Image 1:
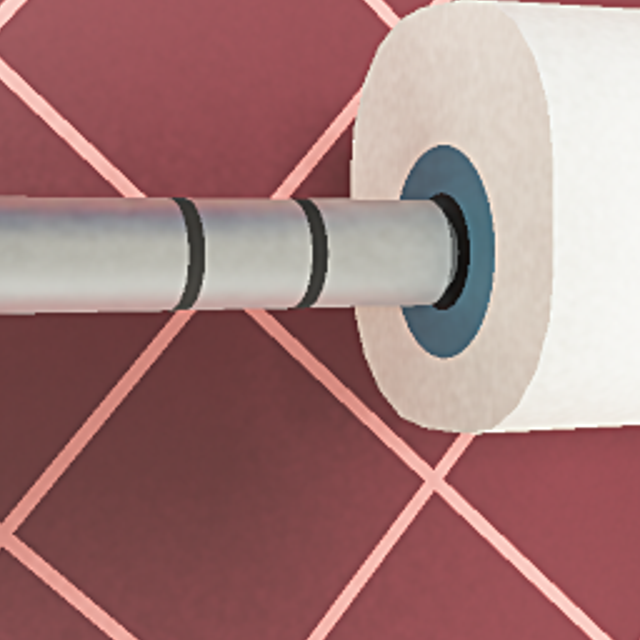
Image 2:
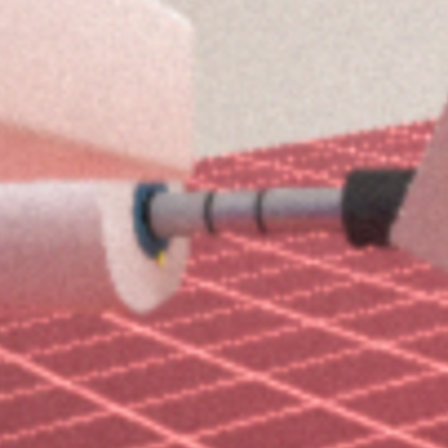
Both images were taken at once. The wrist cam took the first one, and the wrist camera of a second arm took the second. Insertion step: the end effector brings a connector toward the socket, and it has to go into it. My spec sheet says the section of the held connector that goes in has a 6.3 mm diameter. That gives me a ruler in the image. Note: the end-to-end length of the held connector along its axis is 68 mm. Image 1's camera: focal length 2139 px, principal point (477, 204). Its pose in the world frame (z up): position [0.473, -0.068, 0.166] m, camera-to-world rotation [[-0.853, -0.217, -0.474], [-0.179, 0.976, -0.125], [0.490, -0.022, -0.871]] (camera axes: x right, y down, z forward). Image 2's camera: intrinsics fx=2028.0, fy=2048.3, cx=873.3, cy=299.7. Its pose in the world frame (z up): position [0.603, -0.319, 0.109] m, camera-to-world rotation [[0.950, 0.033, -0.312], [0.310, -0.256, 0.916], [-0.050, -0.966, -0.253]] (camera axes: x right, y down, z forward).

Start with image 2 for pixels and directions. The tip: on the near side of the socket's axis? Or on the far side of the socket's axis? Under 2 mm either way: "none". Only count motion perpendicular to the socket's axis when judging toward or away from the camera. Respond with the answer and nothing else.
none
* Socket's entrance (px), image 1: (442, 251)
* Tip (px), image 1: (440, 252)
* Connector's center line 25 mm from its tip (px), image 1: (38, 254)
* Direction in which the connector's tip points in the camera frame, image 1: [0.87, 0.01, 0.49]
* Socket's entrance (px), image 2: (153, 215)
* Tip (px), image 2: (154, 215)
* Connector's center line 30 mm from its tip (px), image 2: (355, 209)
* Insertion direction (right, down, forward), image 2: [-0.99, 0.02, 0.11]
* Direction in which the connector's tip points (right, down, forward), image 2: [-0.99, 0.02, 0.11]
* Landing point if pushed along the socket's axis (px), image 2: (153, 215)
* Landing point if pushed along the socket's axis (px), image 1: (442, 252)
